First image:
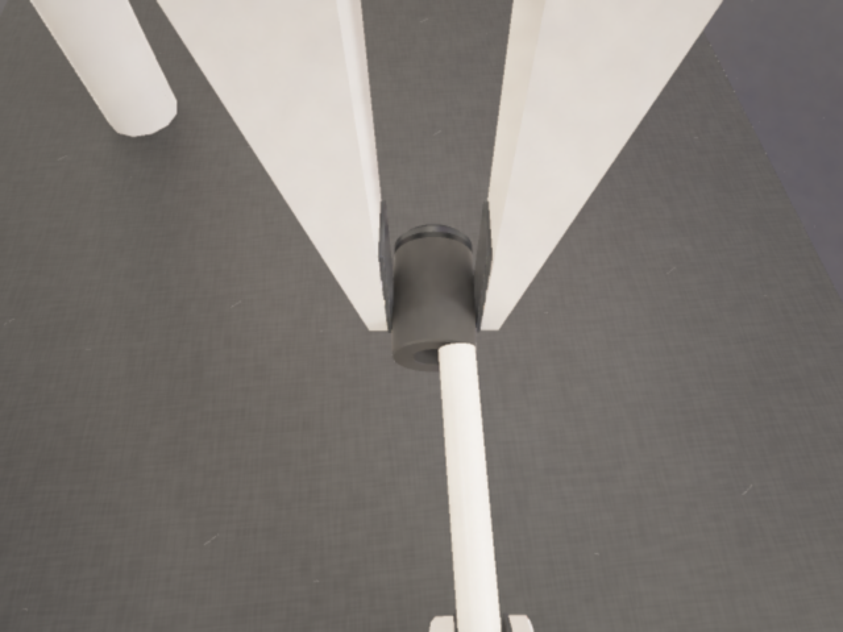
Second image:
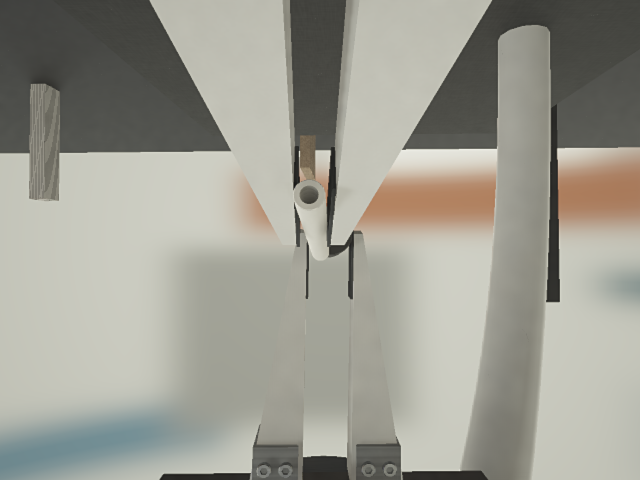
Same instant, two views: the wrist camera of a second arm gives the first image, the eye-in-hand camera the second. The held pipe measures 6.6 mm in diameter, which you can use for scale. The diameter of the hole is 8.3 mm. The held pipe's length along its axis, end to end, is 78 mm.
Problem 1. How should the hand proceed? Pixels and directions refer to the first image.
Tilt the held pipe's rear end 3 deg left and 6 deg to the near side, pivoting on its tip. Move the held pipe 0.004 m left and 0.007 m to the far side. Then slide it straight in.
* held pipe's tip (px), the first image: (456, 349)
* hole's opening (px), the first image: (434, 357)
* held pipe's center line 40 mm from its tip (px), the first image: (476, 591)
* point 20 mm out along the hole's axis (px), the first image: (435, 461)
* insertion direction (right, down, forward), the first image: [-0.01, -0.89, 0.45]
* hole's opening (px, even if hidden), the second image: (331, 233)
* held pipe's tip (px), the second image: (320, 252)
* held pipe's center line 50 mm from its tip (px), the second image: (314, 224)
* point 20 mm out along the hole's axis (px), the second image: (334, 227)
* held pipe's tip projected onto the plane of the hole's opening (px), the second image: (320, 252)
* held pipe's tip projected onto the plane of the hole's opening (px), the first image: (456, 342)
